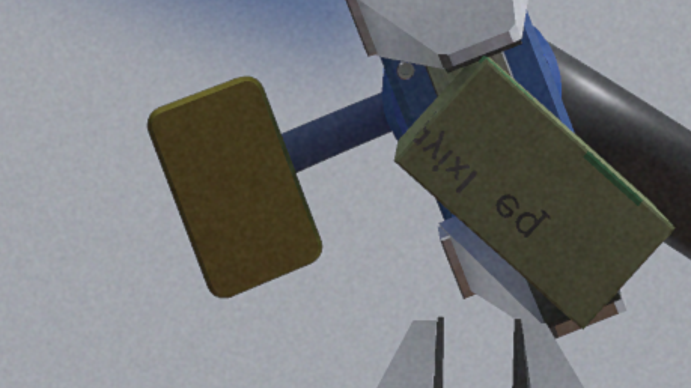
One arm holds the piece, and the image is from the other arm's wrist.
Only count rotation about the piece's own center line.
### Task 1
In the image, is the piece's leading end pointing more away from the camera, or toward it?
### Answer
toward
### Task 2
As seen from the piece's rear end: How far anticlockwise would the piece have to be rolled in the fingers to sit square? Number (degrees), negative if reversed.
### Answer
+27
